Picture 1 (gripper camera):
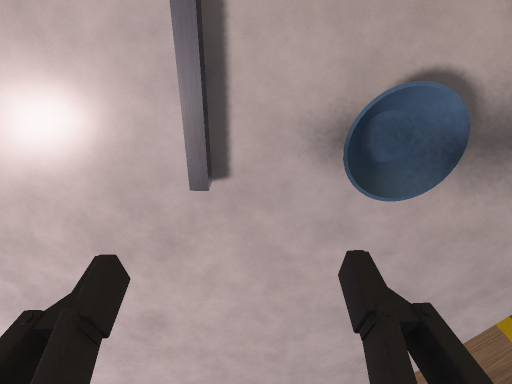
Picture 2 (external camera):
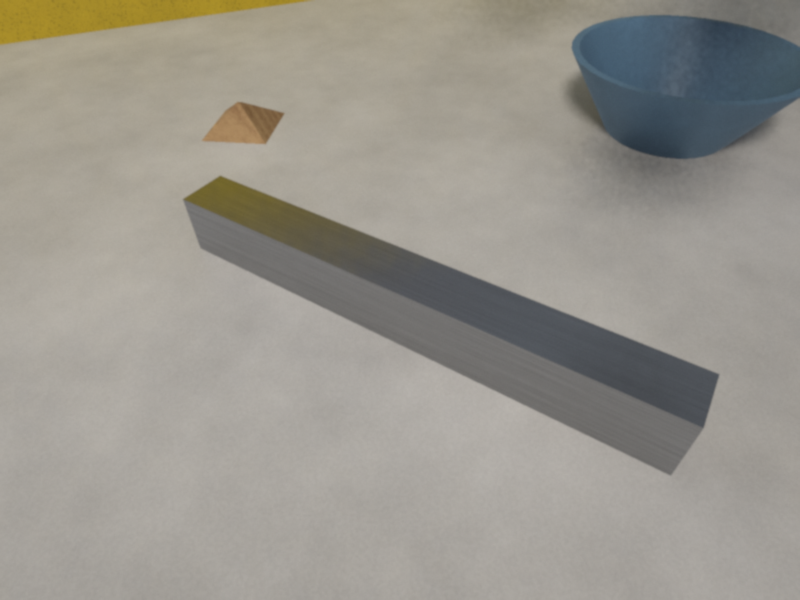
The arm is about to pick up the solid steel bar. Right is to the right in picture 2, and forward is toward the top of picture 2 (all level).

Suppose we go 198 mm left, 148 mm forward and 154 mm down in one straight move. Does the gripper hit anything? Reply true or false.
true
